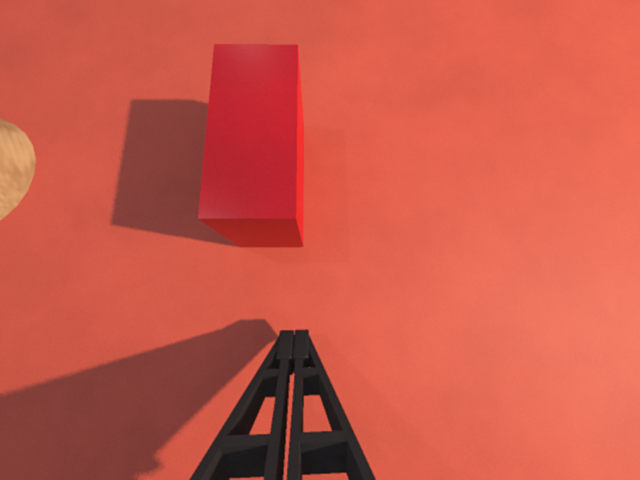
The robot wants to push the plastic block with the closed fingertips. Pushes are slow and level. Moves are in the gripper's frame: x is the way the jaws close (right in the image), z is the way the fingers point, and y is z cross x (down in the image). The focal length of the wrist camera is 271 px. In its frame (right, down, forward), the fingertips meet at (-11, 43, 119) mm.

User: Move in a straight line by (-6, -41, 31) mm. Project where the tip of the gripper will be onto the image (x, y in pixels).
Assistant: (279, 226)

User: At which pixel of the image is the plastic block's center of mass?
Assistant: (265, 160)

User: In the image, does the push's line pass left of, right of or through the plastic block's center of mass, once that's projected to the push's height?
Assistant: Through it

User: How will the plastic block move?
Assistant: It slides along with almost no turn.
